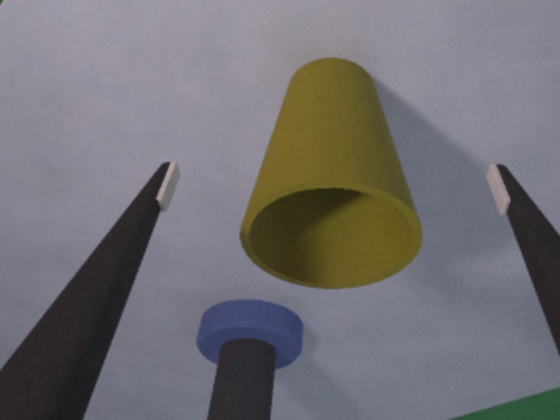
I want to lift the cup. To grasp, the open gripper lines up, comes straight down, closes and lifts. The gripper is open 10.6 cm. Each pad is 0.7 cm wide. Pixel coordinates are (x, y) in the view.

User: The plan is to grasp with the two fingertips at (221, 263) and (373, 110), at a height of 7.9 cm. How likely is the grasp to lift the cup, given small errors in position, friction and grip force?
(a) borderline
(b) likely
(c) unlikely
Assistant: a
